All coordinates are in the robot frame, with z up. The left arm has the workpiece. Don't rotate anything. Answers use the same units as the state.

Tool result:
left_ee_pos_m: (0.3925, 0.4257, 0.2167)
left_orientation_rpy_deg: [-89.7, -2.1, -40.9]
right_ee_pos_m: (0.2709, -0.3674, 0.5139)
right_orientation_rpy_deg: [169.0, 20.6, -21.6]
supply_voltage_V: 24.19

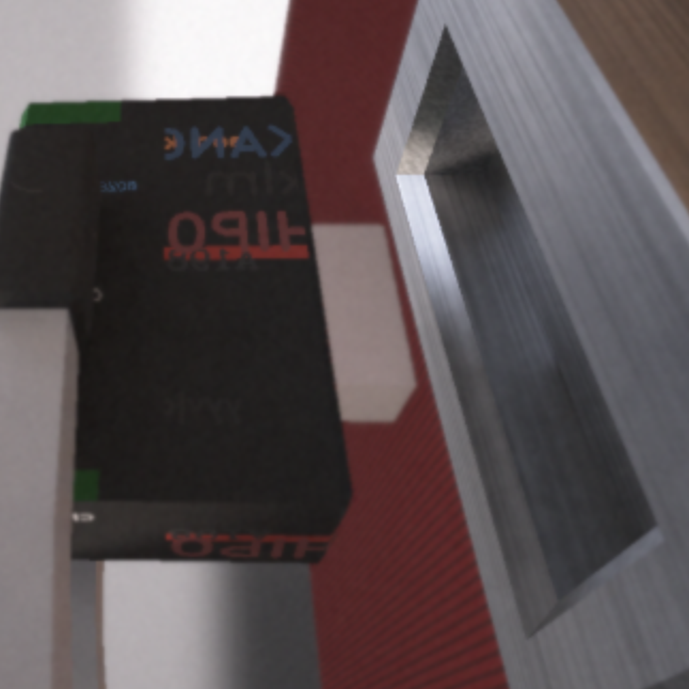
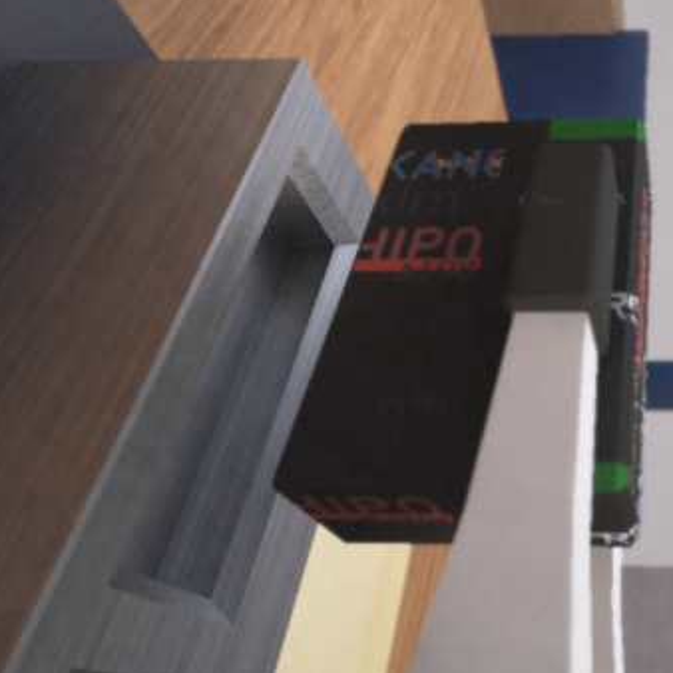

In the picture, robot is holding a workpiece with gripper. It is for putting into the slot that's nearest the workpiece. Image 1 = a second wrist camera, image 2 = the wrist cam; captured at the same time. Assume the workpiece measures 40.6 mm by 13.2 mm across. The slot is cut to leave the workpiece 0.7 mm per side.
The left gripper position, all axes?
(0.3925, 0.4257, 0.2167)
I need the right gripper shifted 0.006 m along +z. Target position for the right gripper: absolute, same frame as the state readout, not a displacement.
(0.2709, -0.3674, 0.5199)
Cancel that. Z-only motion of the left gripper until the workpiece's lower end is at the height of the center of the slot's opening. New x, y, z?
(0.3925, 0.4257, 0.2046)
